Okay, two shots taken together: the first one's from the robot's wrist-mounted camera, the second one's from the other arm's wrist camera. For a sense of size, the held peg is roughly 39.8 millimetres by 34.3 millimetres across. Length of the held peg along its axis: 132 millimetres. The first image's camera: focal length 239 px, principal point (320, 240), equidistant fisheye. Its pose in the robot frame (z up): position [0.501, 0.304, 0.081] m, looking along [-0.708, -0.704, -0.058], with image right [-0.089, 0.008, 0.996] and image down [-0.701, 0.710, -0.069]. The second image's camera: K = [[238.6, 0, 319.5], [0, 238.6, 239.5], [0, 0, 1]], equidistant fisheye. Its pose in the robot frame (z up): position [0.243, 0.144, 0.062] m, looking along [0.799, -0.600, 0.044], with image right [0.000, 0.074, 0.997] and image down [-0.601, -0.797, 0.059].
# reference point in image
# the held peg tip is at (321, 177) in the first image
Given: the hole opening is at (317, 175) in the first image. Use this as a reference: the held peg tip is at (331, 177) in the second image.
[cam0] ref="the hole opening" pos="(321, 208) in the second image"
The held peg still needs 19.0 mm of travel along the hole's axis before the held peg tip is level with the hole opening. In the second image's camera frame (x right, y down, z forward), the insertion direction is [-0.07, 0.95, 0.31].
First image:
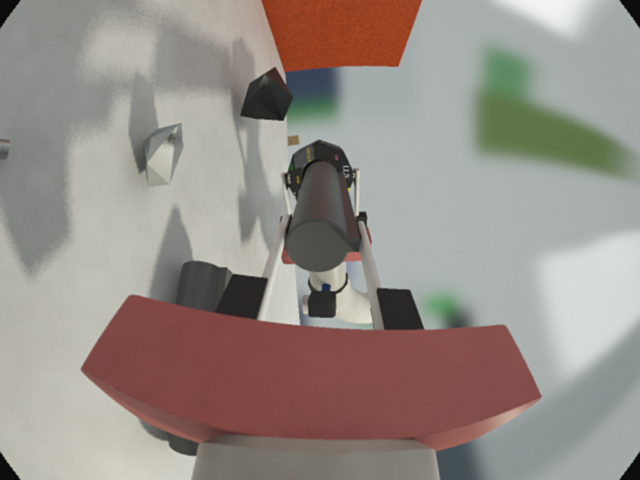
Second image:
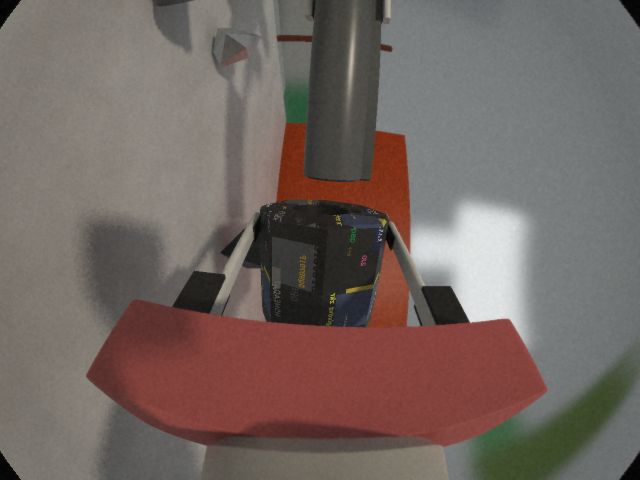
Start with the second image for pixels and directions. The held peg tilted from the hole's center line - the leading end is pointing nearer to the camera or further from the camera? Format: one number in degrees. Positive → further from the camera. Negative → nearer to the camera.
5

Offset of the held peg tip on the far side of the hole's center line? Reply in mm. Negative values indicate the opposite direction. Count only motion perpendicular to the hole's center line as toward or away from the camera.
1.4

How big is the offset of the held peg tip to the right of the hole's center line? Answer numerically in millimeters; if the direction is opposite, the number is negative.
4.8

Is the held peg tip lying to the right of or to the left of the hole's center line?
right
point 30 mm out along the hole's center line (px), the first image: (316, 180)
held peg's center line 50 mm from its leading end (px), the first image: (320, 193)
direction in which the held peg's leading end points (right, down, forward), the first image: [0.02, -0.52, 0.85]
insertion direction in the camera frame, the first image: [0.02, -0.45, 0.89]
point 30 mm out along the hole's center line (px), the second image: (325, 158)
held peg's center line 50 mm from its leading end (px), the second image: (337, 95)
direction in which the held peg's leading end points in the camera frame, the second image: [-0.06, 0.92, 0.39]
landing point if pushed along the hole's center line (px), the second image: (329, 208)
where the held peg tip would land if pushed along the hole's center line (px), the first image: (321, 173)

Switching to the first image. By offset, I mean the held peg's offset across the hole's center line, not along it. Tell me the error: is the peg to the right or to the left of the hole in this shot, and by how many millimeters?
To the right, 4.8 millimeters

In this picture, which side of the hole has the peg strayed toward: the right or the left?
It has strayed toward the right.

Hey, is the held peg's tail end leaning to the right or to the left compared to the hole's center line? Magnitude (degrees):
0 deg

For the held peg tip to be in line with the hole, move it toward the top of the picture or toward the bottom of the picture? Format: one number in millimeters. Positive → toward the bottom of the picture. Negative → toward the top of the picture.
1.5

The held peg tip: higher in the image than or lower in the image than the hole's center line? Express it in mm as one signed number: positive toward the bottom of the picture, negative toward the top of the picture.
-1.5

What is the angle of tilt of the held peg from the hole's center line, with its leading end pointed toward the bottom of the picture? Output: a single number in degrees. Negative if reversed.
-5

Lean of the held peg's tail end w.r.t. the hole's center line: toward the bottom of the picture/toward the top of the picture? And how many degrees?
down, 5 deg
